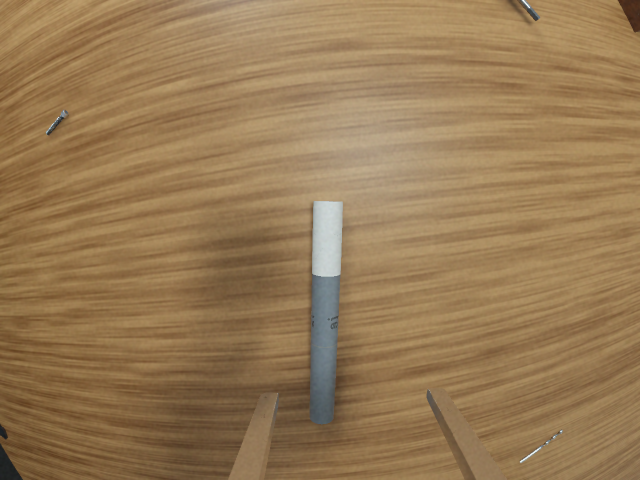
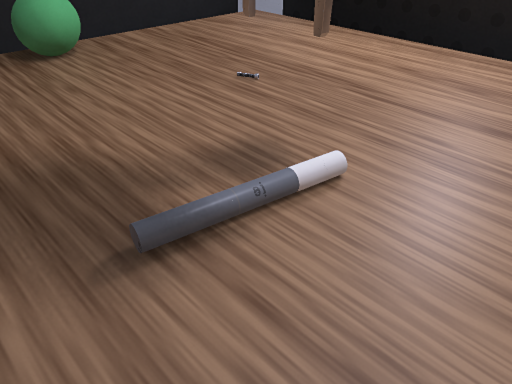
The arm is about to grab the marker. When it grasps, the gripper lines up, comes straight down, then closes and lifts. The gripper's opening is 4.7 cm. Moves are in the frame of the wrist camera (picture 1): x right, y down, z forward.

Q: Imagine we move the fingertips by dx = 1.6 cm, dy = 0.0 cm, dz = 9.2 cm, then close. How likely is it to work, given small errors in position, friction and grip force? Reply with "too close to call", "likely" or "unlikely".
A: unlikely

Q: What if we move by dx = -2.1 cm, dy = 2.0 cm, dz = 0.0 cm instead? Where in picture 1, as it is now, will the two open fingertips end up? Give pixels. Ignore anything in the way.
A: (220, 442) and (359, 447)

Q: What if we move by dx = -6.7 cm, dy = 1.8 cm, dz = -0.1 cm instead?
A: (107, 418) and (222, 440)
